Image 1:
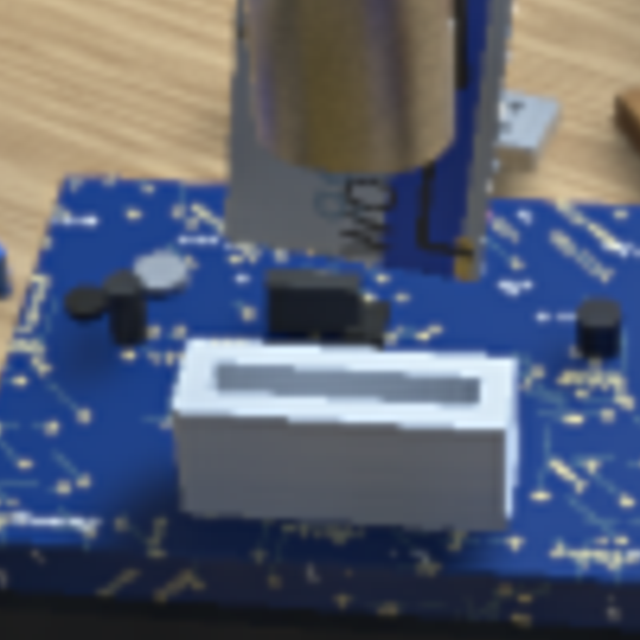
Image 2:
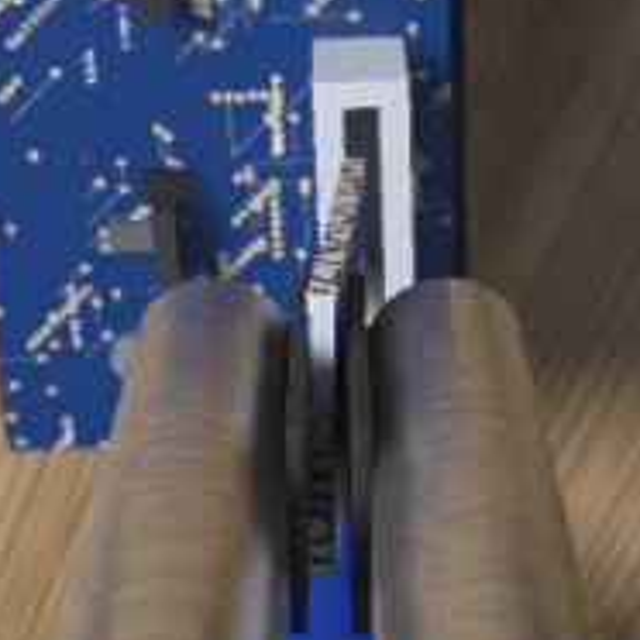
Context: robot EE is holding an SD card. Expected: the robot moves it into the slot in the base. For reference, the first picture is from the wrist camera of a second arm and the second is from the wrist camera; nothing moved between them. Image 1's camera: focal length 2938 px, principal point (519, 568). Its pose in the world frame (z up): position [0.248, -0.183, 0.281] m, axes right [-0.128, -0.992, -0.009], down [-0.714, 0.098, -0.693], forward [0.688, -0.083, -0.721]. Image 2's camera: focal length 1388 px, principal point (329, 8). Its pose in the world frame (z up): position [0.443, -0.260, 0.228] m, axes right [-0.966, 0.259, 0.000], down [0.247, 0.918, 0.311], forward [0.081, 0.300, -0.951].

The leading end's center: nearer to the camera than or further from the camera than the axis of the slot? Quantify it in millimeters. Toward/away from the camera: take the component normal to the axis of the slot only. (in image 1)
1 mm further
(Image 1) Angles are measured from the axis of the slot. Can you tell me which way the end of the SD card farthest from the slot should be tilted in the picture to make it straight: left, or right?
Left
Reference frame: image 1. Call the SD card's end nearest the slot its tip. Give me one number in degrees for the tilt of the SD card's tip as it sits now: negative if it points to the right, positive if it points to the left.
+7°
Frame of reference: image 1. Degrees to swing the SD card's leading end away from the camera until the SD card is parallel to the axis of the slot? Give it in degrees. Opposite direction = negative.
4
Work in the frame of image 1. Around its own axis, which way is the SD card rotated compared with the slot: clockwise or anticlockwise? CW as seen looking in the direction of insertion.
Clockwise
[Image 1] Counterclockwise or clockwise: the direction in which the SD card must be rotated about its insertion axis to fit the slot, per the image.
counterclockwise
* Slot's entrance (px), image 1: (344, 384)
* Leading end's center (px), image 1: (352, 256)
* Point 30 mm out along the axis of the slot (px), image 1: (327, 134)
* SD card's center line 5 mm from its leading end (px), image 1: (356, 212)
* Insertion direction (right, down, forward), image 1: [0.01, 0.69, 0.72]
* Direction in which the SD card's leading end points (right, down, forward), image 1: [-0.11, 0.74, 0.66]
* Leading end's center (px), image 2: (353, 273)
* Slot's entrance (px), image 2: (365, 217)
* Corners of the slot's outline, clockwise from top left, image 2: (341, 108), (381, 106), (387, 321), (350, 322)
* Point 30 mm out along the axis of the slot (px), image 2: (373, 369)
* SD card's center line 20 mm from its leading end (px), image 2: (335, 365)
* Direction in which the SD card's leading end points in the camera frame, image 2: [0.09, -0.21, 0.97]
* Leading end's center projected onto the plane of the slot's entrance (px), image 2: (351, 207)
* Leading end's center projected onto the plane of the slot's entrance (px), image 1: (360, 374)
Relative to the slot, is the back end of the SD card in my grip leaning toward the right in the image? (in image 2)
No
